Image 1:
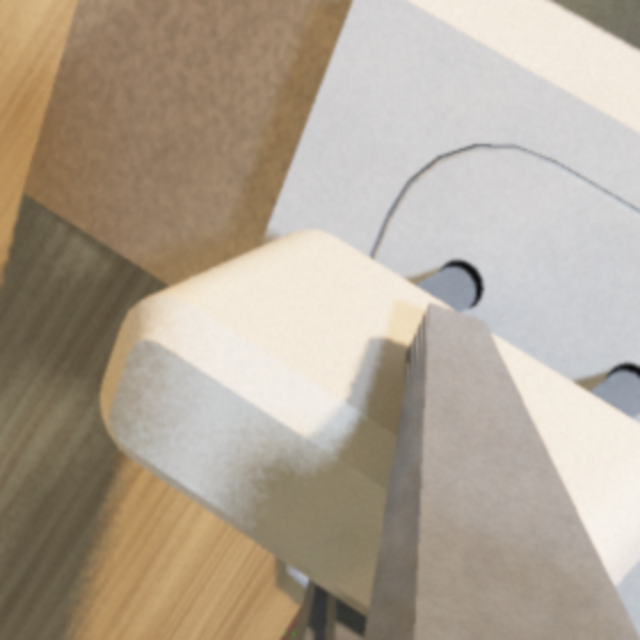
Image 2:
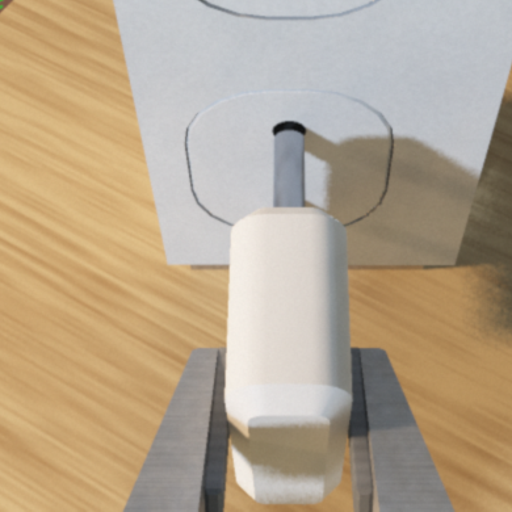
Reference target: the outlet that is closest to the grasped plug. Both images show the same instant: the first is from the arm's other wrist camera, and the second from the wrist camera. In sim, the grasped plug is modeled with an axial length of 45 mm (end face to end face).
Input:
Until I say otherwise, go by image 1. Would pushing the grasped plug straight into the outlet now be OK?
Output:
Yes. It's lined up and straight, so push it straight in.

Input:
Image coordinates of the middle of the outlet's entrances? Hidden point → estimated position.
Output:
[543, 336]

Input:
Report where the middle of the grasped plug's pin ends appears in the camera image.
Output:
[540, 339]

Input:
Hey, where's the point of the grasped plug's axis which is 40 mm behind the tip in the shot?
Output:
[338, 484]

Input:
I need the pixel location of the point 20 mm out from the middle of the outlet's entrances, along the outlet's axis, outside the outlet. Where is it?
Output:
[455, 400]

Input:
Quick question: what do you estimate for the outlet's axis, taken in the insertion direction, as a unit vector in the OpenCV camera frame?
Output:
[0.45, -0.36, 0.82]

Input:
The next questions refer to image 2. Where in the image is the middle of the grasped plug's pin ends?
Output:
[289, 173]

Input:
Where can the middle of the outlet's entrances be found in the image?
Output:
[289, 168]

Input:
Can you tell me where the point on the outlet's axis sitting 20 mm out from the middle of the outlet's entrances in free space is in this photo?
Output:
[289, 286]

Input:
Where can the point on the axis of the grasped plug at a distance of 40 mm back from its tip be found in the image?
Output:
[288, 430]

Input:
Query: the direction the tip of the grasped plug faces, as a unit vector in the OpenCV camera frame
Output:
[0.00, -0.84, 0.54]

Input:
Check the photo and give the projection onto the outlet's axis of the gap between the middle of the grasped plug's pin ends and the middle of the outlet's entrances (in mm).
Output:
1.1 mm

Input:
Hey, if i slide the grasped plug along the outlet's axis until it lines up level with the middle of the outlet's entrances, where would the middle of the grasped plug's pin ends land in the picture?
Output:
[289, 168]

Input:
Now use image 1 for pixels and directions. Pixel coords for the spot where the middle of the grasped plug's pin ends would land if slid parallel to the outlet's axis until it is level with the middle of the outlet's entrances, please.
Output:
[545, 336]
